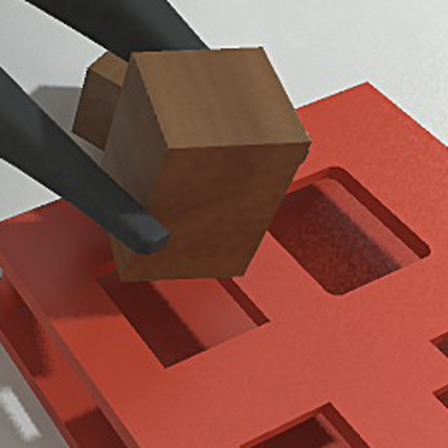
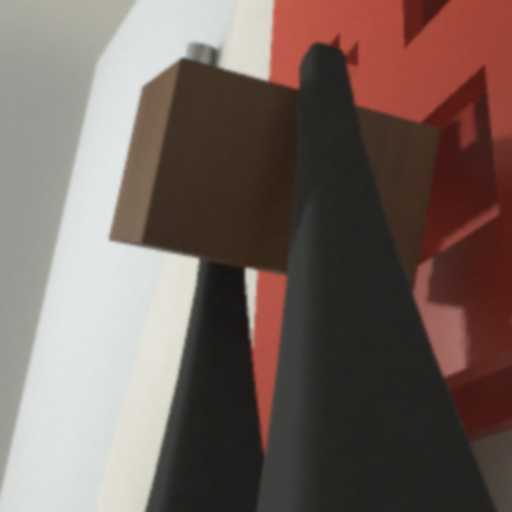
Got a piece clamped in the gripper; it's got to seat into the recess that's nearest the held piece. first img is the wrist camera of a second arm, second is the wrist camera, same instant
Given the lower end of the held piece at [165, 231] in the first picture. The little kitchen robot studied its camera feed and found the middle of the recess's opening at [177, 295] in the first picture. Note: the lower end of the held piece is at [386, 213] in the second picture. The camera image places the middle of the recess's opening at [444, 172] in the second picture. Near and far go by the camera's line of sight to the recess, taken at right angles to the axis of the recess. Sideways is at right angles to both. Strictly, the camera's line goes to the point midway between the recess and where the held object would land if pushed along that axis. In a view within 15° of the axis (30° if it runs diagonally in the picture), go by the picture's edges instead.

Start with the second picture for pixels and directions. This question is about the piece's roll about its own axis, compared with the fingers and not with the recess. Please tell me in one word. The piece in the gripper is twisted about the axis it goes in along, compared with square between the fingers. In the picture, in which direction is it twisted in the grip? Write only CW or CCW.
CW
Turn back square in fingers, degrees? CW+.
-30°
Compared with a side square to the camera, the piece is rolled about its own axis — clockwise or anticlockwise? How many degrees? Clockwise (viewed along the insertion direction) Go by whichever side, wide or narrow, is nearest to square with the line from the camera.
anticlockwise, 7°
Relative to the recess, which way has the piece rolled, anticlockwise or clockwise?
clockwise
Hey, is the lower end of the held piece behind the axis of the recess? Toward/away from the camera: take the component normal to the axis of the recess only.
no
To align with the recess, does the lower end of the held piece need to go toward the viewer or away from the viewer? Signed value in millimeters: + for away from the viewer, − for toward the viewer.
3
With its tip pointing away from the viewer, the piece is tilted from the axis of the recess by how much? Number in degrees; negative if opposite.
1
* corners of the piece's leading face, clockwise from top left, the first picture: [93, 189], [206, 184], [243, 277], [120, 282]
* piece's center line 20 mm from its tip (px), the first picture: [194, 156]
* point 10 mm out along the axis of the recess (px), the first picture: [192, 262]
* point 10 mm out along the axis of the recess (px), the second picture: [381, 156]
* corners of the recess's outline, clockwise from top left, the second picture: [401, 139], [485, 63], [499, 214], [405, 274]
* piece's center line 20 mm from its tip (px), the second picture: [248, 180]
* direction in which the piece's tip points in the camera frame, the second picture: [0.92, 0.23, 0.32]
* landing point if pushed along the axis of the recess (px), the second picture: [443, 226]
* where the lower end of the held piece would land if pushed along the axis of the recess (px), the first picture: [153, 260]
